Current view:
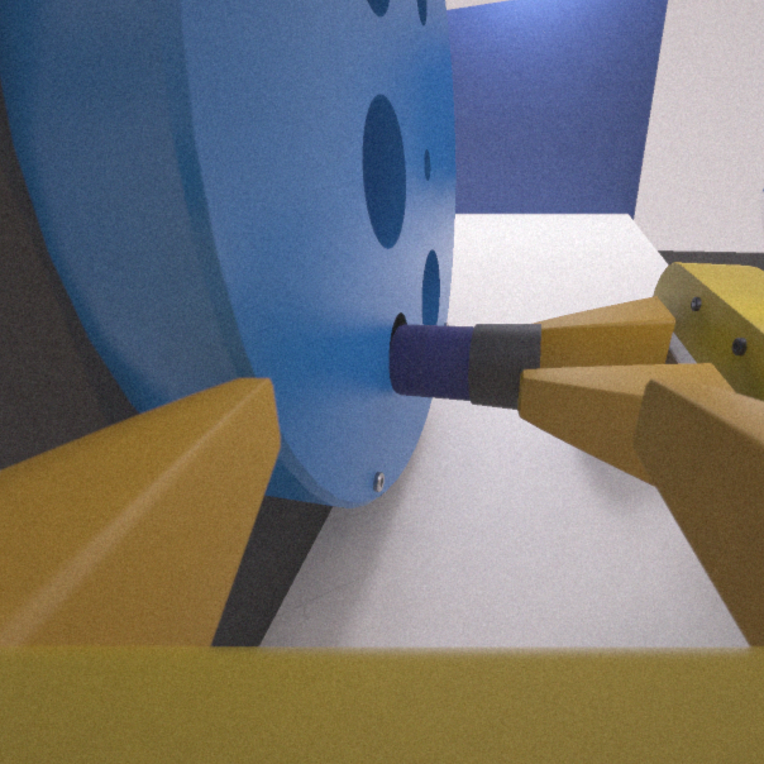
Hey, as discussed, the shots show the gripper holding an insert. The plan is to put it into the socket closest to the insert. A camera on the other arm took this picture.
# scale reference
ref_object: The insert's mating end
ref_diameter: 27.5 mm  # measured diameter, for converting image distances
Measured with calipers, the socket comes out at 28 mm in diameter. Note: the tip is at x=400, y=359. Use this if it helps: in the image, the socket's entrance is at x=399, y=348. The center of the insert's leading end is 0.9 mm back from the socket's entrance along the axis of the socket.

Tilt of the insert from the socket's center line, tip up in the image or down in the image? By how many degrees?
0.4° down
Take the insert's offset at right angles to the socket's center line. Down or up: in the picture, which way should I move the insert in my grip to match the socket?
up
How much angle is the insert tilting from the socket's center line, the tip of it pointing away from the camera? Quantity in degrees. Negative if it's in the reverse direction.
3.5
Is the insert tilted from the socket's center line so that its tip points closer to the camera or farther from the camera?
farther
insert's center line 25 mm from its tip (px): x=464, y=363
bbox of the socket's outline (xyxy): [389, 312, 408, 383]
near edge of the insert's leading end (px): x=389, y=359
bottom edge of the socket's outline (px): x=397, y=383
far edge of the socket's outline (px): x=408, y=349
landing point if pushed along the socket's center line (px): x=398, y=359
